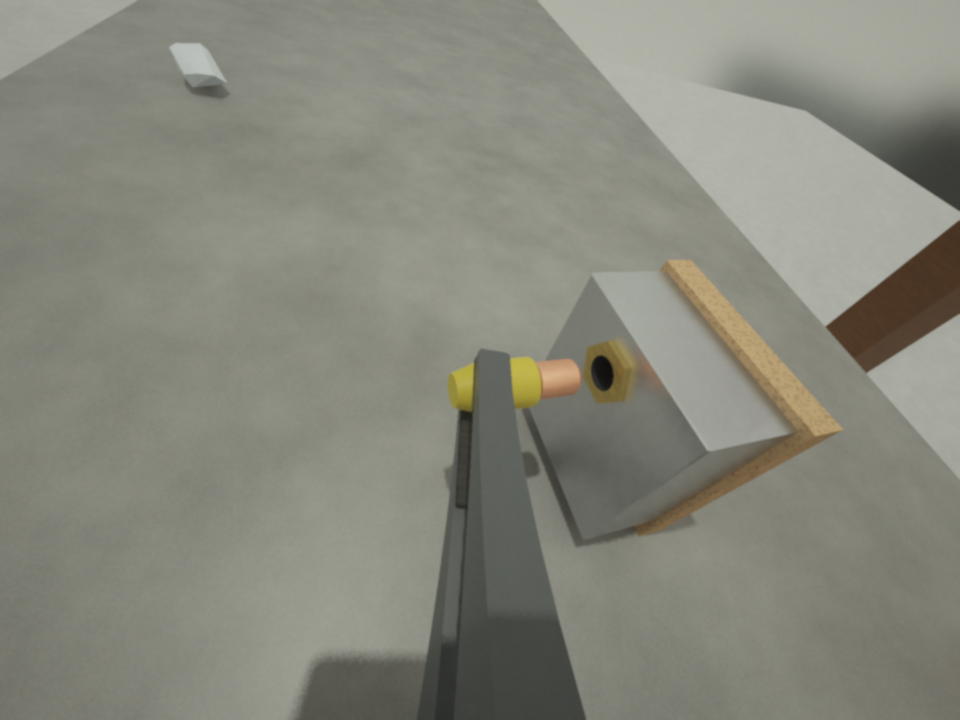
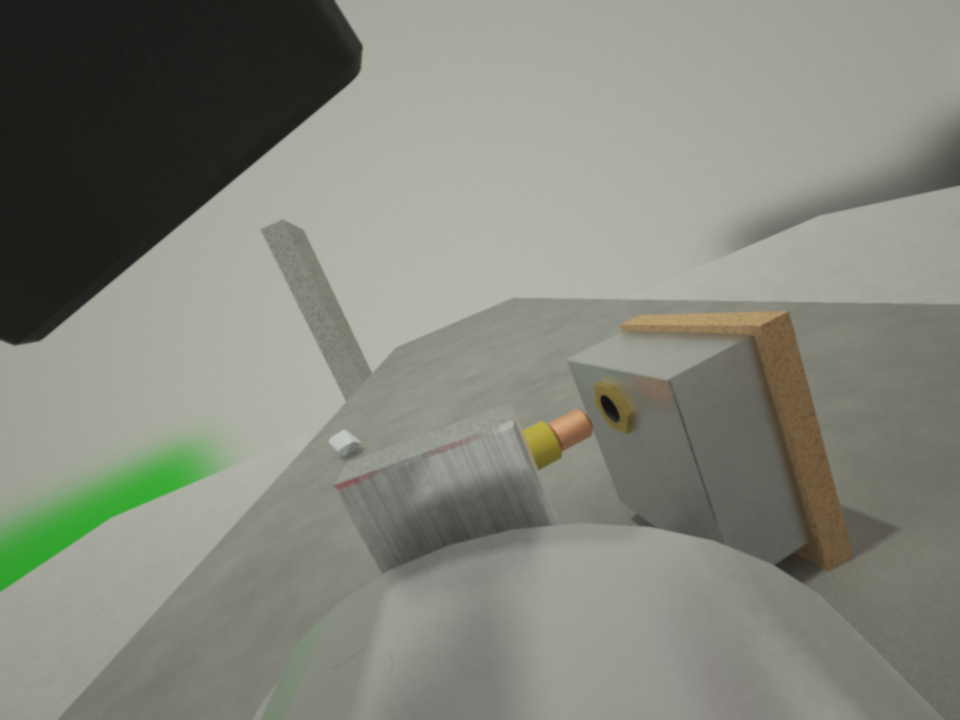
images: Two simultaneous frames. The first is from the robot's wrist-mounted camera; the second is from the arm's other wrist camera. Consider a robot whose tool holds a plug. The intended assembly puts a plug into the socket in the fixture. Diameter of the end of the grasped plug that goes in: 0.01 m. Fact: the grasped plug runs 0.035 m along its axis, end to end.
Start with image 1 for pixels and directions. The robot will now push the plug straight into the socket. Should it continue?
Yes. It's lined up and straight, so slide it straight in.
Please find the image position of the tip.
x=574, y=376
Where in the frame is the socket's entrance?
x=601, y=373
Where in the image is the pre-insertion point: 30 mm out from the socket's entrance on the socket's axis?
x=505, y=384
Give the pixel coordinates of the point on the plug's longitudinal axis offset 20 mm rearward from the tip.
x=508, y=384
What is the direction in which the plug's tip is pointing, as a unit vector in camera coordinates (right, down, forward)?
[0.94, -0.09, 0.34]
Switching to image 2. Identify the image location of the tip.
x=586, y=420
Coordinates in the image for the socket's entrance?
x=609, y=408
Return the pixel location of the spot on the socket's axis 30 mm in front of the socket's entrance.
x=532, y=449
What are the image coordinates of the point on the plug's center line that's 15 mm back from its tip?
x=548, y=441
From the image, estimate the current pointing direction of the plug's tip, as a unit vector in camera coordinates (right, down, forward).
[0.89, -0.41, 0.19]
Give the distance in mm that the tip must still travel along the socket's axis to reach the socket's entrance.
9.3 mm
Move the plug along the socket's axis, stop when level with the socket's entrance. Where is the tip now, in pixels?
x=609, y=408
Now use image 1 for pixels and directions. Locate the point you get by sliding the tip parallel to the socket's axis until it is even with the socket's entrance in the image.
x=602, y=373
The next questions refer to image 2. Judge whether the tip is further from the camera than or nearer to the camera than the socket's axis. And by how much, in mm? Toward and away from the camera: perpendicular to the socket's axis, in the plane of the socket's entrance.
0.1 mm nearer
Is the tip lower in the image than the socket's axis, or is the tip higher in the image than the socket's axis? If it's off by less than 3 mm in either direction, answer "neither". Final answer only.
neither
